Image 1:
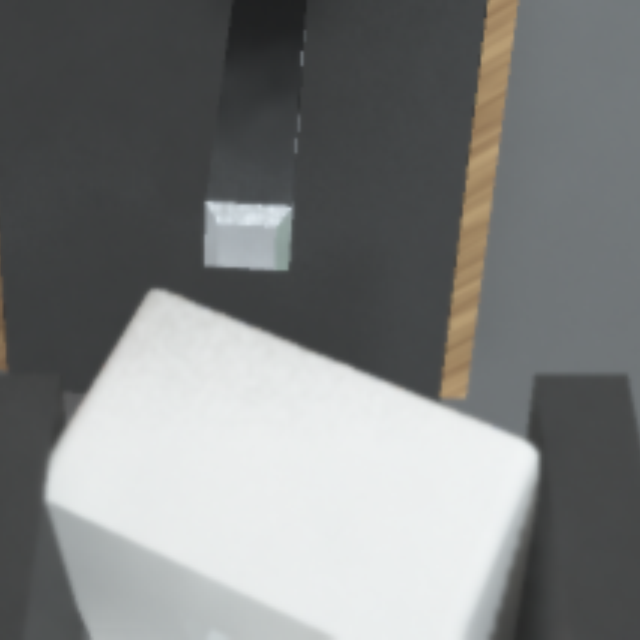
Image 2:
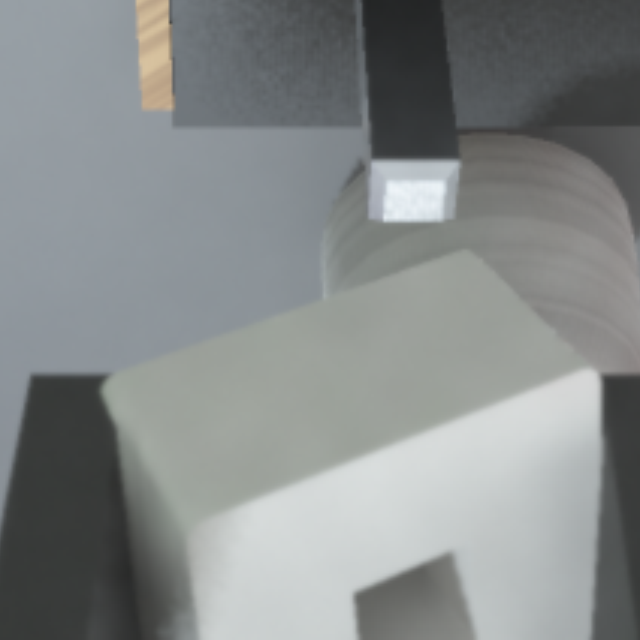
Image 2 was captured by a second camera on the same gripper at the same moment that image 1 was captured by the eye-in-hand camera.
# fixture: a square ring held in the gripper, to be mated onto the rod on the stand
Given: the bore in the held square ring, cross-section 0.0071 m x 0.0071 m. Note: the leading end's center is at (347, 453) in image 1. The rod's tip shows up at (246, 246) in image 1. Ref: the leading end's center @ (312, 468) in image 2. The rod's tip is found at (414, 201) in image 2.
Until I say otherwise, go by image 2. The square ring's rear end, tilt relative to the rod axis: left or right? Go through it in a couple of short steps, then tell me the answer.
Leading end at (312, 468)
10 mm back along its center line: (387, 574)
If it were straight, that would be at (316, 625)
The difference has a component of 74.2 px right
At about 17.9 px/mm, that's 74.2 / 17.9 = 4.1 mm
Its rear end leans asin(4.1 / 10) = 24° that way, so its leading end points left
Answer: Right
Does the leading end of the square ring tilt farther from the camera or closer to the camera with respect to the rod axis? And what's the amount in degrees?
17° farther
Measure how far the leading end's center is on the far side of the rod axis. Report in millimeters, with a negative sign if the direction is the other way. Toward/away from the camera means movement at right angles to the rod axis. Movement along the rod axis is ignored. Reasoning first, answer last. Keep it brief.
Image 2: leading end at (312, 468), rod at (414, 201)
Image 1: leading end at (347, 453), rod at (246, 246)
Let g be the gap along the axis, d the offset away from image 2's camera, and s the offset to the right in image 2
s ≈ -7.5 mm
In image 2 it looks 15.5 mm out along the axis: 0.76 g + 0.65 d + 0.03 s = 15.5
In image 1 it looks 11.6 mm out along the axis: 0.68 g - 0.73 d + 0.09 s = 11.6
Solving: g = 19.5 mm, d = 1.4 mm
Answer: 1.4
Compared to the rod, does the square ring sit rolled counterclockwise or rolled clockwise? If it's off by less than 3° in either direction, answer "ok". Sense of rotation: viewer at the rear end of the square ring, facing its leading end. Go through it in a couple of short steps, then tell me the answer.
Across its leading end, its midline runs from (124, 542) to (483, 400)
Matched to the rod, that would run from (123, 536) to (484, 407)
So it's rolled about 2° counterclockwise
Answer: ok
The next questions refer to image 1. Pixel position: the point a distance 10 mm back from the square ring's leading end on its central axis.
(273, 605)
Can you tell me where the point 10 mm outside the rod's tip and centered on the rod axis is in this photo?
(236, 351)
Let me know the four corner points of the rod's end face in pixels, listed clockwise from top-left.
(218, 223), (276, 226), (274, 269), (217, 266)
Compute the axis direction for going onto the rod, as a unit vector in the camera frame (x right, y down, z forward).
[0.04, -0.52, 0.85]
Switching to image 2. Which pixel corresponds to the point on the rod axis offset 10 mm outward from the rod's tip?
(424, 319)
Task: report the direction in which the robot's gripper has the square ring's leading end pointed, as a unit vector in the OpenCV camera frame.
[-0.44, -0.32, 0.84]
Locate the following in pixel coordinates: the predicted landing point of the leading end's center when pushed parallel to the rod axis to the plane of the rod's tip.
(306, 220)
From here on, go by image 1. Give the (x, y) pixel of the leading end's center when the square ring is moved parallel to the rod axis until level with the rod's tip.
(352, 232)
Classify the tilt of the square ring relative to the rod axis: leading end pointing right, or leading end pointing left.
Right
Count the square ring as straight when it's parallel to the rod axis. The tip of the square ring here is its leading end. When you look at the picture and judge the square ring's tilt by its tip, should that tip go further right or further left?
The tip should go further left.
